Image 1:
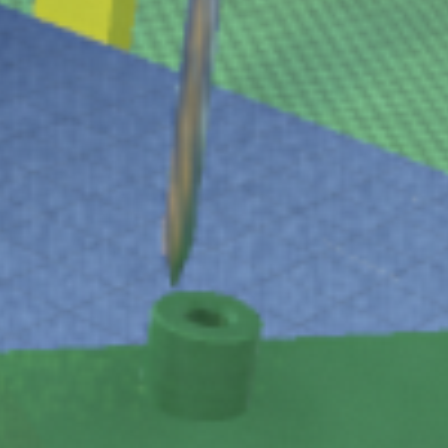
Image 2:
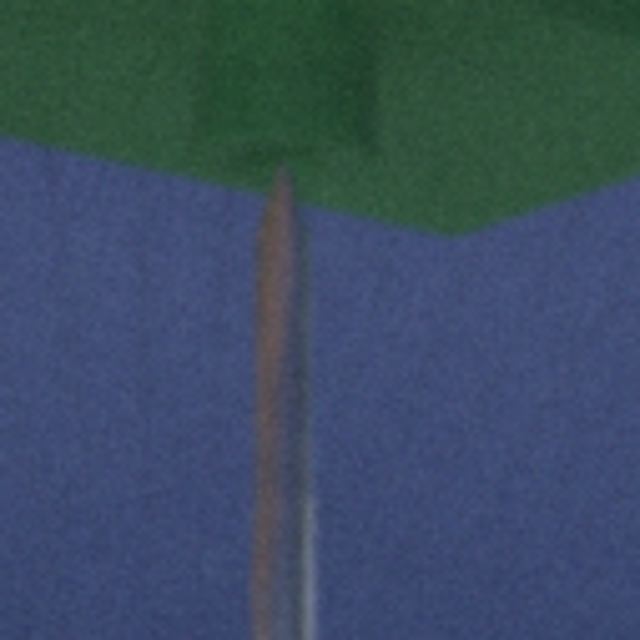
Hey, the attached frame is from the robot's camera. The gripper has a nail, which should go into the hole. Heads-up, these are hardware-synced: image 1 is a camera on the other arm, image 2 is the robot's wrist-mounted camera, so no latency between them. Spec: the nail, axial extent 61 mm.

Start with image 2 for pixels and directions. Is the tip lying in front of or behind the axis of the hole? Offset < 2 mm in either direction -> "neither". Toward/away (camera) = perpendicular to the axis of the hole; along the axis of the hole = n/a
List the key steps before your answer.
Image 2: tip at (282, 161), hole at (283, 162)
Image 1: tip at (173, 286), hole at (207, 313)
Let g be the gap along the axis, d the offset away from image 2's camera, and s the offset to the right in image 2
s ≈ -0.1 mm
In image 2 it looks -0.1 mm out along the axis: 0.95 g + 0.3 d = -0.1
In image 1 it looks -3.9 mm across the axis (right is positive): 0.87 d + 0.5 s = -3.9
Solving: g = 1.3 mm, d = -4.4 mm
=> In front
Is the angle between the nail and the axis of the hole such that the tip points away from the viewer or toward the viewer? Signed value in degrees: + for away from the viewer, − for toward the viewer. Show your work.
If it were straight, the nail would be seen about 73° from end-on
It's seen about 69° from end-on
Its back end leans 73 - 69 = 4° toward the viewer, so its tip points away from the viewer
=> 4
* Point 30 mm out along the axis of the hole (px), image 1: (253, 27)
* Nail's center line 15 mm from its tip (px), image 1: (188, 144)
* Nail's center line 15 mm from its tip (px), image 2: (282, 405)
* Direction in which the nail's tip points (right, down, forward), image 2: [0.00, -0.91, 0.42]
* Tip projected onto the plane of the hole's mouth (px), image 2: (282, 139)
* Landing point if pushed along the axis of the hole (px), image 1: (171, 298)
